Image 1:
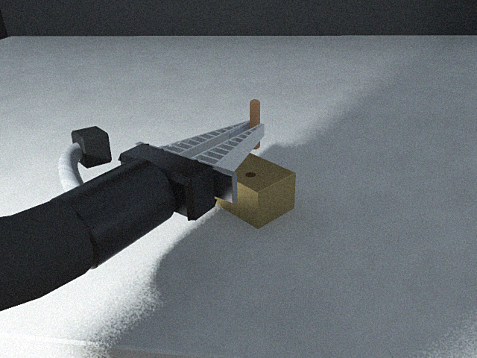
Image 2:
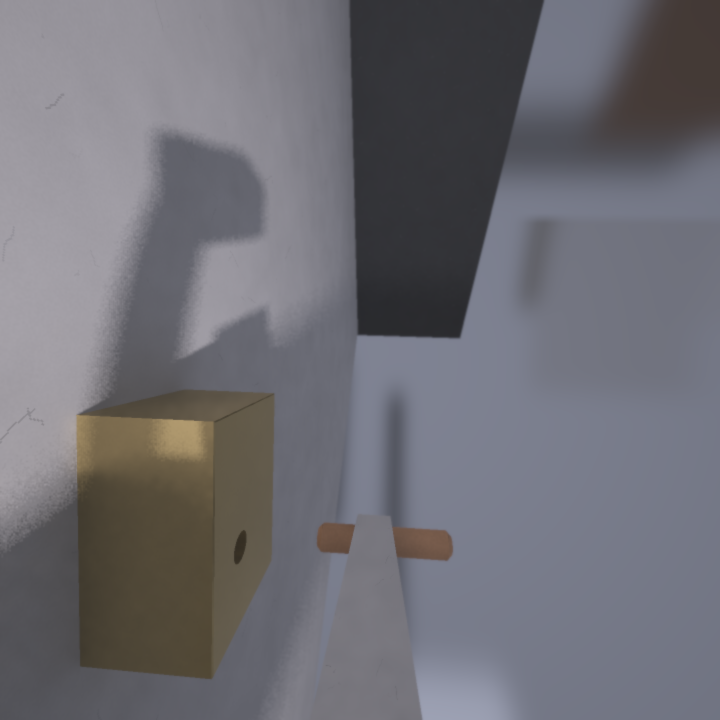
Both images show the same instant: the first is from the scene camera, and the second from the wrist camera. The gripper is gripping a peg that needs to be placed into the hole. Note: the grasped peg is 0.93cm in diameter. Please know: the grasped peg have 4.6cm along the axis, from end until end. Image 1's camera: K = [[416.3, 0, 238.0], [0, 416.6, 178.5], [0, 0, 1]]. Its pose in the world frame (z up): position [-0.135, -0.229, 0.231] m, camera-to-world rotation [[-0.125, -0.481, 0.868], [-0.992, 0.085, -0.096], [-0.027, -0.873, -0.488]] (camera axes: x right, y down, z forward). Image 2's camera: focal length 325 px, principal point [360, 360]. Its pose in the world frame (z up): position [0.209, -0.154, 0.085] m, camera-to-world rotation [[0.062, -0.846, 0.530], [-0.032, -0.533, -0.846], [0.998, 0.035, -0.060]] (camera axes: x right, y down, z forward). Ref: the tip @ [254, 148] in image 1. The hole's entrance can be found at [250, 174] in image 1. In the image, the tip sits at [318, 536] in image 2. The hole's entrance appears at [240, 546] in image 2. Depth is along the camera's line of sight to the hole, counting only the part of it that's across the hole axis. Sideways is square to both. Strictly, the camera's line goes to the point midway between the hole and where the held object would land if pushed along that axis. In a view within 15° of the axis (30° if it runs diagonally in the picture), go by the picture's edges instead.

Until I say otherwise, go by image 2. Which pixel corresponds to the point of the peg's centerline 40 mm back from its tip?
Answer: [432, 544]

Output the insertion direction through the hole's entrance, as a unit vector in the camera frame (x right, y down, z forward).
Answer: [-1.00, -0.04, 0.06]

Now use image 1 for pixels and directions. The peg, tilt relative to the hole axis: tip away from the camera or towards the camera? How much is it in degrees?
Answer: 0 degrees

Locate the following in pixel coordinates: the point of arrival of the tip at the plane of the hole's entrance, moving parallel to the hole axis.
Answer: [255, 171]

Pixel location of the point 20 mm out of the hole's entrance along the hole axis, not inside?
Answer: [250, 155]

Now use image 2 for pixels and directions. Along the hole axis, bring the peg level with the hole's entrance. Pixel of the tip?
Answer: [249, 531]

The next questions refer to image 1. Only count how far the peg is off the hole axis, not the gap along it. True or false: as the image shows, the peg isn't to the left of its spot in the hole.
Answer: True

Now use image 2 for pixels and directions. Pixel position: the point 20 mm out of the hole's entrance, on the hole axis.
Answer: [298, 551]

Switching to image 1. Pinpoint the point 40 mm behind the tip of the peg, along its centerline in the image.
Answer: [254, 107]

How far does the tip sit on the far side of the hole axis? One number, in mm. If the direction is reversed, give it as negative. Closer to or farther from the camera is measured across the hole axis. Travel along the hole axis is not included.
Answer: 5.6

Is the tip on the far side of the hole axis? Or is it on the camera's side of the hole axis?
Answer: Far side

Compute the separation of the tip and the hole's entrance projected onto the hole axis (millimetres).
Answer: 25.2 mm

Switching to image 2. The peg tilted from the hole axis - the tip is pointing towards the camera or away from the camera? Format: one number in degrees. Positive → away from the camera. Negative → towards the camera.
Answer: 0
